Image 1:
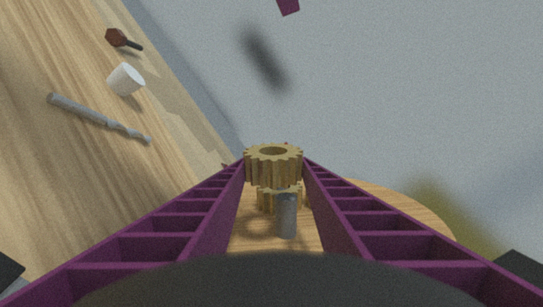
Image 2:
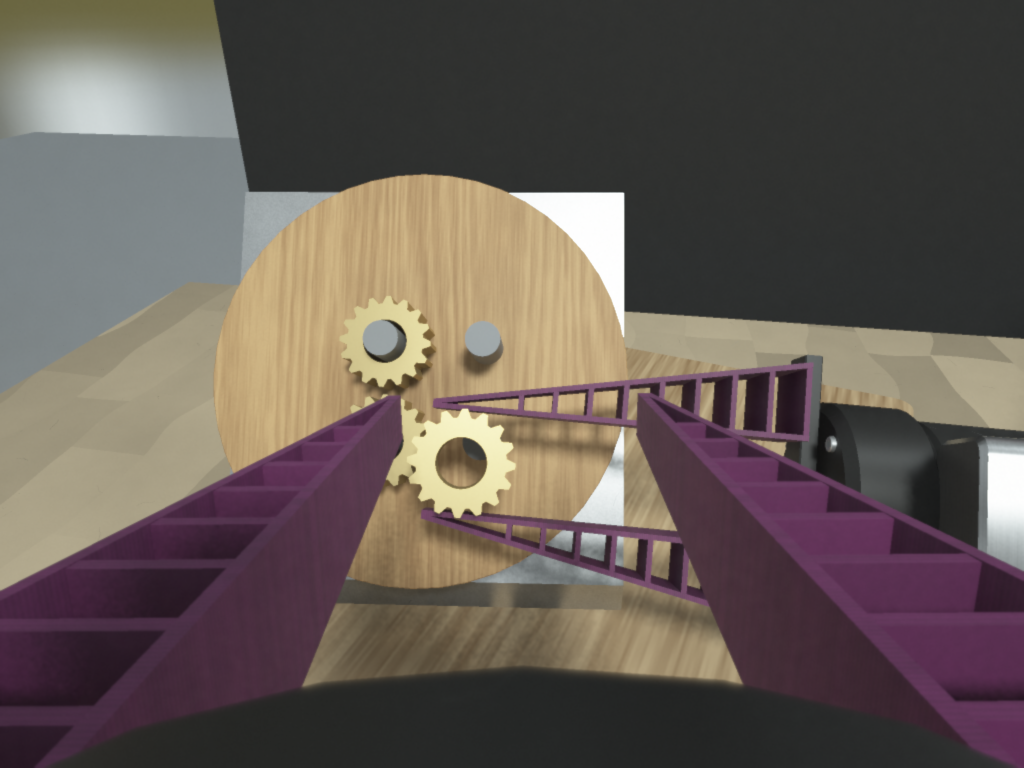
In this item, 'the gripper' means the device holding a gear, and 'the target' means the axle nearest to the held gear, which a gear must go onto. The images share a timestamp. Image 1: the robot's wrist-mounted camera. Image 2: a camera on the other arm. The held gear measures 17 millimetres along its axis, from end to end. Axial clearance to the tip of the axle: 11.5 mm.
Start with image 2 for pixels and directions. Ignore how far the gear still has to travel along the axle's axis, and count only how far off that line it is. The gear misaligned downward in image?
Yes
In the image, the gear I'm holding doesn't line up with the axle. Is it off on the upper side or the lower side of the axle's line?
lower
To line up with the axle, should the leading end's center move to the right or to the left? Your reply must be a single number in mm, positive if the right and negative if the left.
5
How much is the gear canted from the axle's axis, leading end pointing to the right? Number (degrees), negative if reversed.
-5
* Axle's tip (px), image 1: (286, 196)
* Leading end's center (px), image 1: (273, 176)
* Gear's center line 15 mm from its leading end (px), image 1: (273, 153)
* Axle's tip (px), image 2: (480, 442)
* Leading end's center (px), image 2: (462, 462)
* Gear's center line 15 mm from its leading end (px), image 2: (461, 462)
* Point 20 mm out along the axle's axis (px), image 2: (475, 441)
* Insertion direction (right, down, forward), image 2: [0.03, 0.10, 0.99]
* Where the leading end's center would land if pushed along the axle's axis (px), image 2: (465, 461)
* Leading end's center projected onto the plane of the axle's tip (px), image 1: (273, 193)
